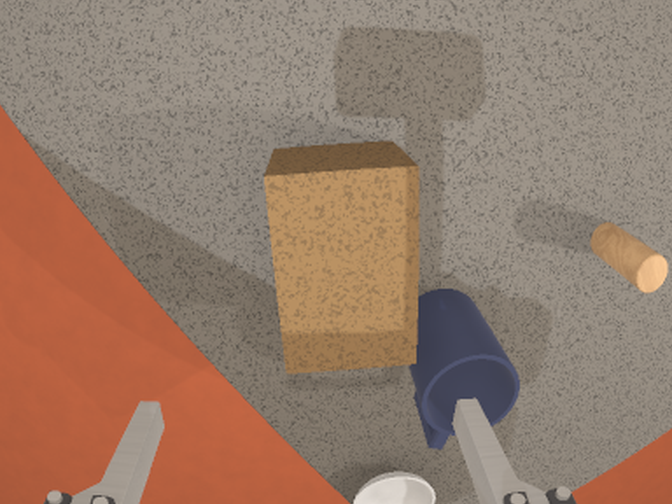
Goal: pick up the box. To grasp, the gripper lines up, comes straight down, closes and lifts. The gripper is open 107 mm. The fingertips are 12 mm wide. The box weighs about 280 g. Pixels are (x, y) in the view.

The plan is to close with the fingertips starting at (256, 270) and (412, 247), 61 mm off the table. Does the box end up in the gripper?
Yes
